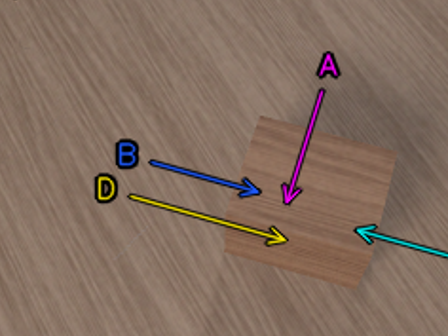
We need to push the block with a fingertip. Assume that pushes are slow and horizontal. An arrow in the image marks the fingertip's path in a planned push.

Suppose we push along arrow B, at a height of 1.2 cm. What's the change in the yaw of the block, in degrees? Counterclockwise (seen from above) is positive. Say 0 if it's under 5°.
0
